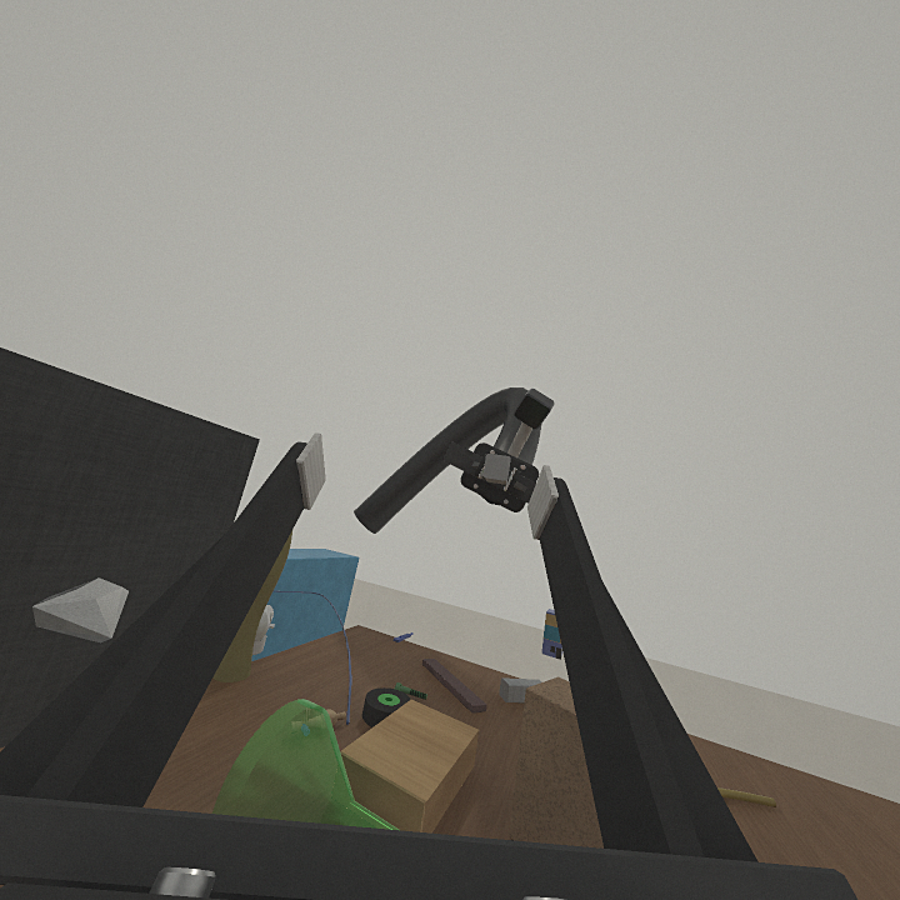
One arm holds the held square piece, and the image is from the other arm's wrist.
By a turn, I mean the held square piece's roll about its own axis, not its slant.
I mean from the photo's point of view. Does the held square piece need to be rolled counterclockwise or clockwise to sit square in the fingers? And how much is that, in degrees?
18 degrees clockwise
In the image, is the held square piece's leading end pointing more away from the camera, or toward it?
toward
